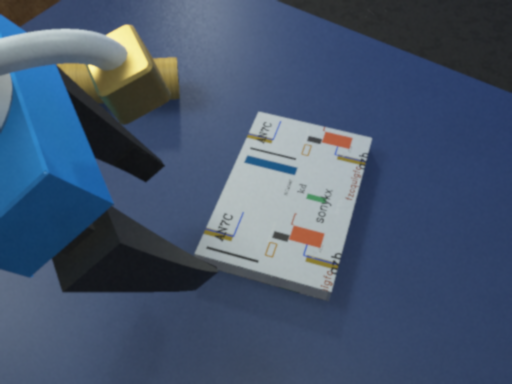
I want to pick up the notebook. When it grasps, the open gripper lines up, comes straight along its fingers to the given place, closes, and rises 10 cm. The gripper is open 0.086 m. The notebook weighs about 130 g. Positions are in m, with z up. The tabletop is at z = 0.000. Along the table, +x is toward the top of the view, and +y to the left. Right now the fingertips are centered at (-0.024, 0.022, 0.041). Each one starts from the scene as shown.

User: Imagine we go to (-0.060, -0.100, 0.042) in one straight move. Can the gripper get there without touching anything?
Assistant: Yes.

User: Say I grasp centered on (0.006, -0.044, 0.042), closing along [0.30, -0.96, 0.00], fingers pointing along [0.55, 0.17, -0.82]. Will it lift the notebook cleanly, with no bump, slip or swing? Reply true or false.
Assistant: false

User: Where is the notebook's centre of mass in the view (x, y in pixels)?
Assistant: (290, 196)

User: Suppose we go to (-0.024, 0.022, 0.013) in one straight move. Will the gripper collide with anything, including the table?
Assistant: No

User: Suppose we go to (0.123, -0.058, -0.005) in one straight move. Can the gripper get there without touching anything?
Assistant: No
